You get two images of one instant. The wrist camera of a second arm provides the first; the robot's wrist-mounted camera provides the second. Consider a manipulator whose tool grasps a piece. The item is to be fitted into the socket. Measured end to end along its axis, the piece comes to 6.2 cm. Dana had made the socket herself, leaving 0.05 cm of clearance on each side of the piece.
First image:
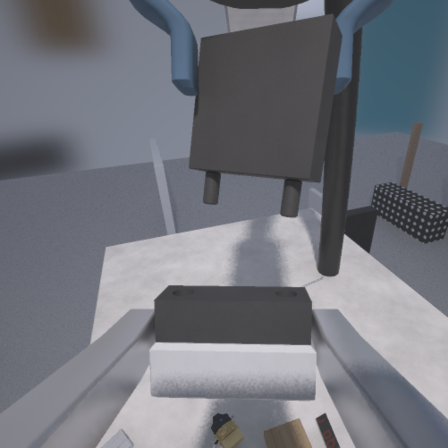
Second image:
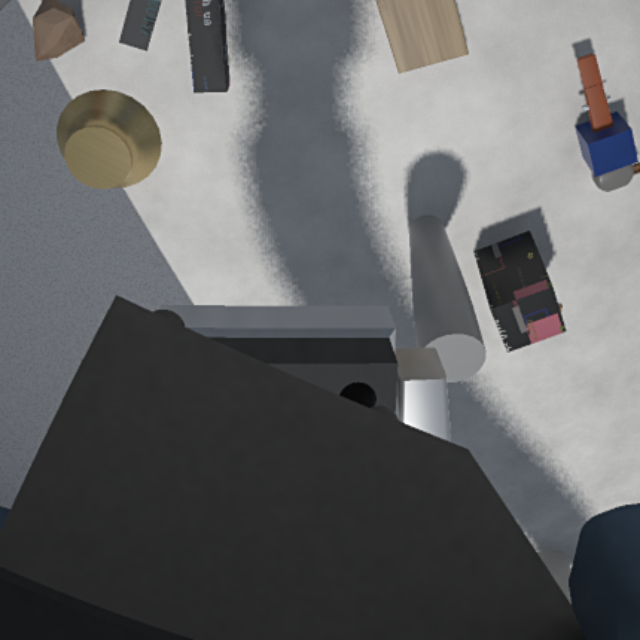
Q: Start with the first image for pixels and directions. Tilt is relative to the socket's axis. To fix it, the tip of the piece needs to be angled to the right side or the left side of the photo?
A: It needs to be angled to the right side.

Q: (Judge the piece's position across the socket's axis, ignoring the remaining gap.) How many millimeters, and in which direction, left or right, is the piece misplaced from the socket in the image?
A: 4.3 mm, right

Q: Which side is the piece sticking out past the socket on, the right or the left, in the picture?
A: right

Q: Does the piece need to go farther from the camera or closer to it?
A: Closer to the camera, by 15.9 mm.

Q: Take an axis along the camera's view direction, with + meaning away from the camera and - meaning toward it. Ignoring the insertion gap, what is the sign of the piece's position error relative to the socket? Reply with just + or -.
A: +

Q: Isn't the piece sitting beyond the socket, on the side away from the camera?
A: Yes
